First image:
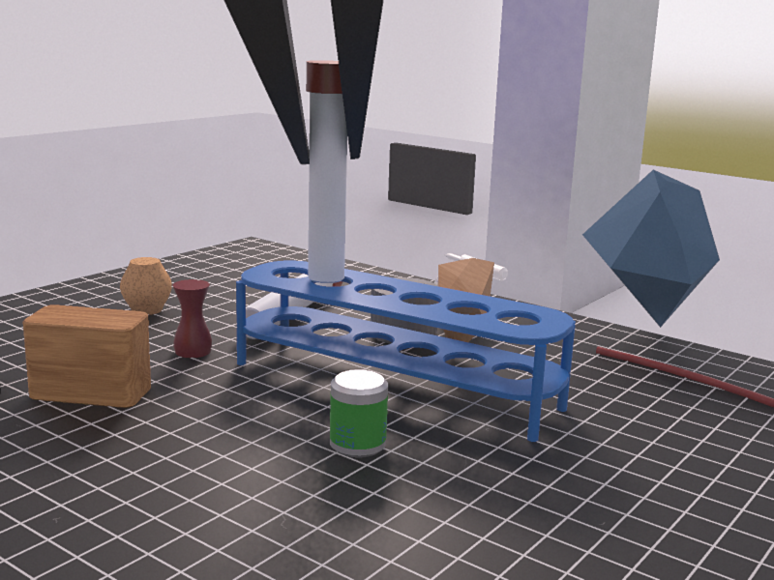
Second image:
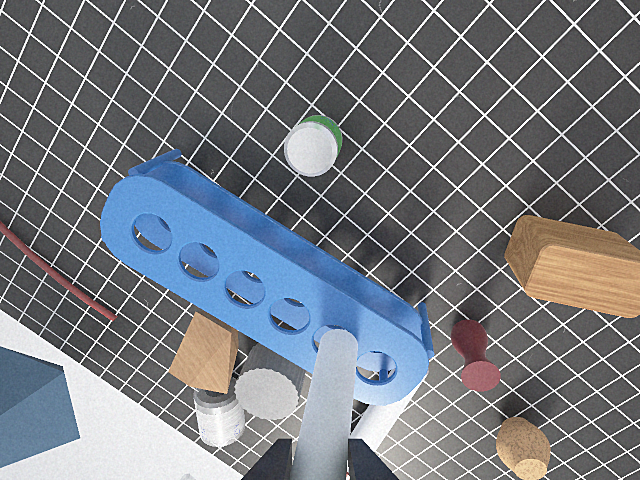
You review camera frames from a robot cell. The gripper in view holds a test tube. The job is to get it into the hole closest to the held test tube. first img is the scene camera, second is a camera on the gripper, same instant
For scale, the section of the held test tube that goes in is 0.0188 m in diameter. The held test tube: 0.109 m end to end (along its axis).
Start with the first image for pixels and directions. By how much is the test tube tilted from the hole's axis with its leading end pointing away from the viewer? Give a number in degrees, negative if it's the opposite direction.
0
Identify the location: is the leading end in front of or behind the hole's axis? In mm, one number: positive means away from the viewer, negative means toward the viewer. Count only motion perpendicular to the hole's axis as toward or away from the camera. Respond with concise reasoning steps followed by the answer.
The first image: leading end at (326, 278), hole at (332, 280)
The second image: leading end at (339, 343), hole at (332, 342)
Let g be the gap along the axis, d the offset away from the first image's camera, and s the offset to the right in the first image
s ≈ -3.2 mm
In the first image it looks 1.0 mm out along the axis: 0.96 g + 0.29 d = 1.0
In the second image it looks -0.1 mm out along the axis: 0.6 g + 0.79 d + 0.12 s = -0.1
Solving: g = 1.2 mm, d = -0.6 mm
Final answer: -0.6
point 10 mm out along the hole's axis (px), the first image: (332, 262)
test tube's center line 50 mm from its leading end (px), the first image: (327, 182)
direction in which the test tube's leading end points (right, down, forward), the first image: [-0.03, 0.96, 0.29]
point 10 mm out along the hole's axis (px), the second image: (330, 355)
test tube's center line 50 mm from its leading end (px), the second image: (326, 422)
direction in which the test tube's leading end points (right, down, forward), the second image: [0.14, -0.39, 0.91]
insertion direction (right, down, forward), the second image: [0.14, -0.39, 0.91]
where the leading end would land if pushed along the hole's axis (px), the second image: (339, 342)
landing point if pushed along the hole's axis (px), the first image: (326, 280)
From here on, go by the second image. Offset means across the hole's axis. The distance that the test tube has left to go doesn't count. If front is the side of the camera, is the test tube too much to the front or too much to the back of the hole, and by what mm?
Too much to the front, 0.9 mm.
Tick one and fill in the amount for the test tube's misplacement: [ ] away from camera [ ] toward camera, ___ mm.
Toward camera, 0.9 mm
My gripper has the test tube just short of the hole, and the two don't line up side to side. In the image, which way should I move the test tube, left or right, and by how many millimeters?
Left, 3.1 mm
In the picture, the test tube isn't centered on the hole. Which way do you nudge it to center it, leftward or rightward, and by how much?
Leftward, 3.1 mm
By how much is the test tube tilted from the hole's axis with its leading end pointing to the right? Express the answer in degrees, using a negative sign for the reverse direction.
0
